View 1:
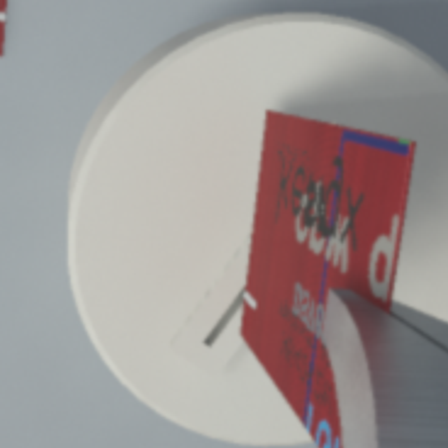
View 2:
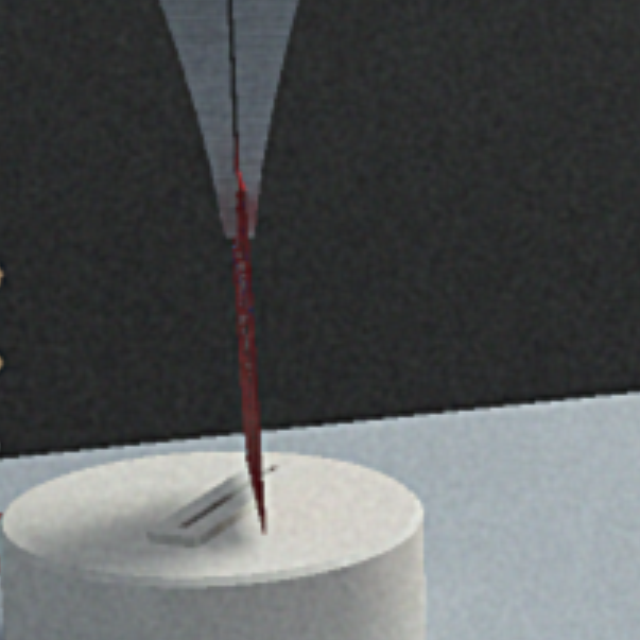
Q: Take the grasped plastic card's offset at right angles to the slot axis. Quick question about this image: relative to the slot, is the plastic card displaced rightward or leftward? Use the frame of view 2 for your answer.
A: It's displaced rightward.
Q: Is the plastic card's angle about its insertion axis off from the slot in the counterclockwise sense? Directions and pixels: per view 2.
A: Yes.
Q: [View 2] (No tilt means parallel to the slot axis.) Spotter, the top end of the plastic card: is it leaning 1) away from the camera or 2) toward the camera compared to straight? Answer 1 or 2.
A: 2
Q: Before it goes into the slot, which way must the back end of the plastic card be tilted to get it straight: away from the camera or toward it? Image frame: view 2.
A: The back end must be tilted 3° away from the camera.
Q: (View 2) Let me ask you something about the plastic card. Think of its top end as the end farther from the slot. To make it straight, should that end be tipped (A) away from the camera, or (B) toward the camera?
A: A
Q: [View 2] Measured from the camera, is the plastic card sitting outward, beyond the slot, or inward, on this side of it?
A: Inward
